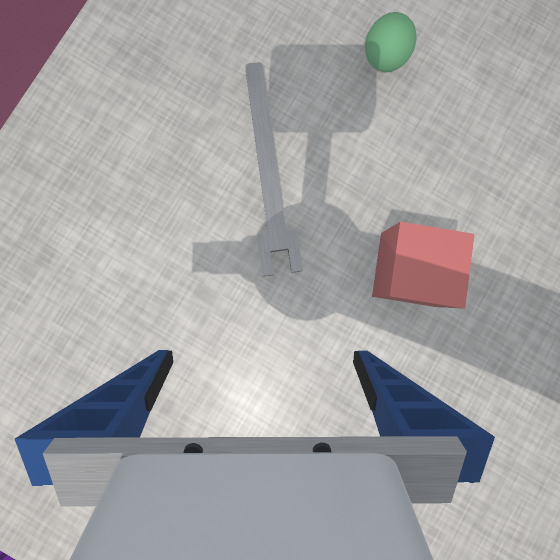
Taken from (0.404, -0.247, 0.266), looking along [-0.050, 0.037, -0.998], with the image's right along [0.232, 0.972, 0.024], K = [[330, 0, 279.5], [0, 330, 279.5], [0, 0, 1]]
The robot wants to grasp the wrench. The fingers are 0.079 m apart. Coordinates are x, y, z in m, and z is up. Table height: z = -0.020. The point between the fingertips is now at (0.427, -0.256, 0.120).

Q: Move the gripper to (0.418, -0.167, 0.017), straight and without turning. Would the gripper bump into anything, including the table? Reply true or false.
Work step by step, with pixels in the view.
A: Path of the gripper's tip: (263, 356) to (379, 292)
Height above the table: 0.140 m to 0.037 m
After 0.126 m, a finger hits the block at (428, 299).
Answer: true

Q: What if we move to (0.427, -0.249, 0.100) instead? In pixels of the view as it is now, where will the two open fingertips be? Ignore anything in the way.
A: (200, 345) and (358, 346)

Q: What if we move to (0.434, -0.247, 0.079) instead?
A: (213, 352) and (354, 352)

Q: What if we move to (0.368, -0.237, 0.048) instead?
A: (215, 242) and (333, 243)

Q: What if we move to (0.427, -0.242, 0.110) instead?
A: (210, 345) and (378, 345)

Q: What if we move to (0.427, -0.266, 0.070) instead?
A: (182, 345) and (317, 345)

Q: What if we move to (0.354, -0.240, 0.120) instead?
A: (173, 188) and (348, 190)

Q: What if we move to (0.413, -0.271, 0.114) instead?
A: (138, 330) and (312, 331)

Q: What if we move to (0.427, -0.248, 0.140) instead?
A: (178, 360) and (386, 360)
